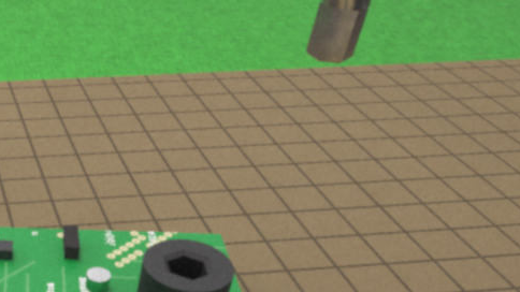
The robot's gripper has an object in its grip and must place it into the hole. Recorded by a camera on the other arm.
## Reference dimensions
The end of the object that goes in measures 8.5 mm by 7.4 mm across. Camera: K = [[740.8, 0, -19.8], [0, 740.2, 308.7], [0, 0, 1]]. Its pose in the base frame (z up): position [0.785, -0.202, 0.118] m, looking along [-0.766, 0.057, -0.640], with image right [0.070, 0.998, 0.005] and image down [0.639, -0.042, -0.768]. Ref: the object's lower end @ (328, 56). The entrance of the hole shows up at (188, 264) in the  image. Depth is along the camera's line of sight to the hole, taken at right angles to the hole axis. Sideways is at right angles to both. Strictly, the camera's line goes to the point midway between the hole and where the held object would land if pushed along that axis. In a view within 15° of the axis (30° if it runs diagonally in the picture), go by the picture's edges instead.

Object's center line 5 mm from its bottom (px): (336, 30)
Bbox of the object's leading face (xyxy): [309, 49, 347, 63]
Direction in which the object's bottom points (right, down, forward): [0.00, 0.77, 0.64]
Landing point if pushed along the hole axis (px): (275, 228)
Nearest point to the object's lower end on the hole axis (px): (228, 85)
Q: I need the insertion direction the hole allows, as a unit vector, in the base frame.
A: [0.00, 0.00, -1.00]
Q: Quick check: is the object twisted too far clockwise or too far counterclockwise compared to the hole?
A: counterclockwise
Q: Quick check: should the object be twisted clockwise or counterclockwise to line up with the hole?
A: clockwise
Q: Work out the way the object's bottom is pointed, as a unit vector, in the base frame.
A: [0.00, 0.00, -1.00]
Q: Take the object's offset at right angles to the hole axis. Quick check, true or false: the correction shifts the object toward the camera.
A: True
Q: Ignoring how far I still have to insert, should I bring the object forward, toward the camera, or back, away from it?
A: I should bring it forward.
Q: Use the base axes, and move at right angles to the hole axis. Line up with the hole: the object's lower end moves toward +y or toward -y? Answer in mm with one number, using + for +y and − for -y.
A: -24
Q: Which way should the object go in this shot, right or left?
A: It should go left.
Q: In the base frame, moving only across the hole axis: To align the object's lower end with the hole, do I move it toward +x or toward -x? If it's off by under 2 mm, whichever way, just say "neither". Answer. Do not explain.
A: +x
